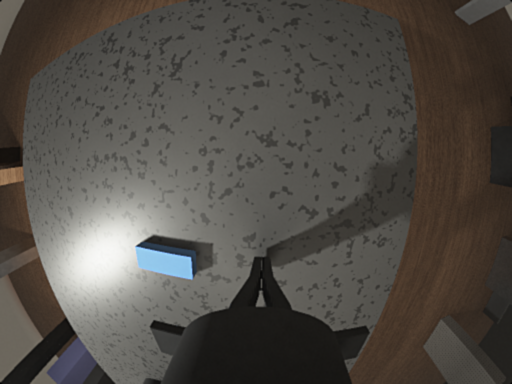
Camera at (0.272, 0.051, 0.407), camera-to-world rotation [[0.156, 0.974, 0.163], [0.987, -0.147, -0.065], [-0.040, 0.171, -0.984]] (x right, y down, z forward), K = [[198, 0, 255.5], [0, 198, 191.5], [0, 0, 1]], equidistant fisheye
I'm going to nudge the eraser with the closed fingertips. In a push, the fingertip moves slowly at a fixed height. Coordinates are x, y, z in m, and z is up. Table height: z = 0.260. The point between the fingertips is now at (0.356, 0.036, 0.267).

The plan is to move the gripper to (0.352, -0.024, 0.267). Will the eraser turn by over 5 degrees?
No.

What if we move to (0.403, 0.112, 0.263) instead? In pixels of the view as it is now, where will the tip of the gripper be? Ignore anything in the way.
(347, 290)
